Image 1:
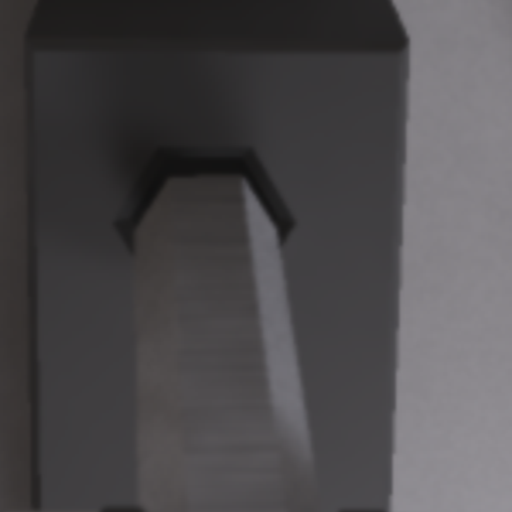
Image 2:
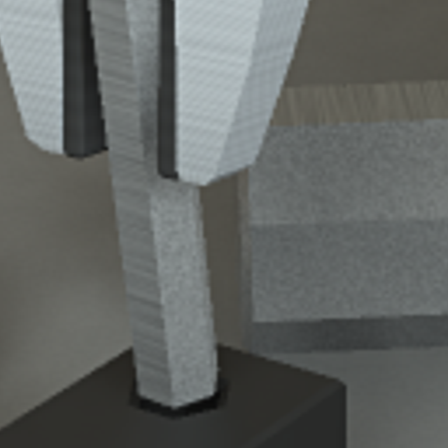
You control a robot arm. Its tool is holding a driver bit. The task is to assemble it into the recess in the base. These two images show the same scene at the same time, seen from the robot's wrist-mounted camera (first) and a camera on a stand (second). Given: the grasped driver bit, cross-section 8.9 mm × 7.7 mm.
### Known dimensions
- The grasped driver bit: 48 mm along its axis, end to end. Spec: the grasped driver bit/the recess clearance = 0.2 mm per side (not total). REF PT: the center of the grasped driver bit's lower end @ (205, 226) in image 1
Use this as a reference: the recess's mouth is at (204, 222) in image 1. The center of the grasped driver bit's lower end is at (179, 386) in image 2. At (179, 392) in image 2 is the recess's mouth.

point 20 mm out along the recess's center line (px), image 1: (205, 357)
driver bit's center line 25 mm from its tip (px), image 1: (226, 474)
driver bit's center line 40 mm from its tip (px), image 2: (139, 45)
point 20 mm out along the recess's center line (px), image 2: (171, 214)
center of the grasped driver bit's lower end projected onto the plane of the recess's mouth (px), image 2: (179, 392)
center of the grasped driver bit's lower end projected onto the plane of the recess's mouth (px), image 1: (204, 222)
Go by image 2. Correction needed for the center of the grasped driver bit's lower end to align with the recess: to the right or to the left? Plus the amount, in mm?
0 mm
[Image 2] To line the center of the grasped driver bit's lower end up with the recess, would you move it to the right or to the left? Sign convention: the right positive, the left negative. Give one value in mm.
0
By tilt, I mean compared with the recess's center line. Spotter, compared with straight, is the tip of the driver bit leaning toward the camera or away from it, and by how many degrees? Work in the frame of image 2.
Away from the camera, 8°
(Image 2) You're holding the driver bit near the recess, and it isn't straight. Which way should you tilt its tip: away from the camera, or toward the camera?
toward
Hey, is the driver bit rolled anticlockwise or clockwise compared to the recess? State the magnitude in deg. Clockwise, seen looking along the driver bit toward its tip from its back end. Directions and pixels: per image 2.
0°
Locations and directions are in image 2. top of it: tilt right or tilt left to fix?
right
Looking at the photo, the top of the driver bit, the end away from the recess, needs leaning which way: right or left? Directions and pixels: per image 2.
right
